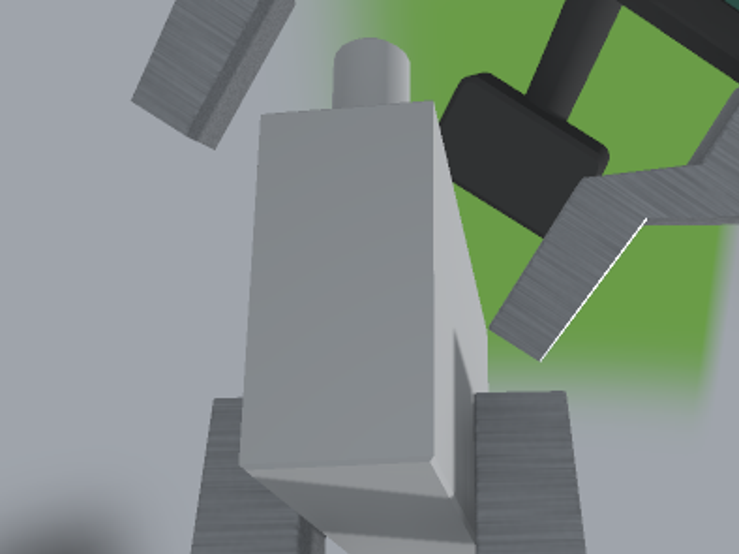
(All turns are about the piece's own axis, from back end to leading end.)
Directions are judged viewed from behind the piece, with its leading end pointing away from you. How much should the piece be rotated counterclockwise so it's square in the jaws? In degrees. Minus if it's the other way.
-5
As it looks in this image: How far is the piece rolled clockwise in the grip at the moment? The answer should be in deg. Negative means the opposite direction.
-5
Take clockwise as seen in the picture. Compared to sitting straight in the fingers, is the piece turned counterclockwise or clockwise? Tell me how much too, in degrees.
Counterclockwise, 5°
